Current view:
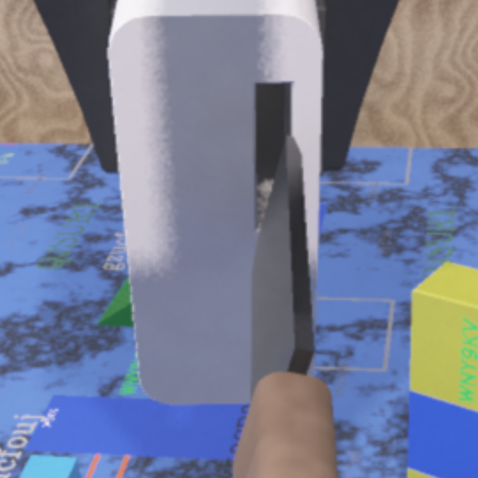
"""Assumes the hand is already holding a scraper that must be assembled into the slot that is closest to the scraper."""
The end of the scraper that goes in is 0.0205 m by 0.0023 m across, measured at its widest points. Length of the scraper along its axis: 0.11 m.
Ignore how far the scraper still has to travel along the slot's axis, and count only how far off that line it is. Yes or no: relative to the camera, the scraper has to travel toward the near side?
Yes

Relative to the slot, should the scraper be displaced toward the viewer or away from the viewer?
Toward the viewer

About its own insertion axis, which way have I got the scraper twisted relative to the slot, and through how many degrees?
Clockwise, through 14 degrees.
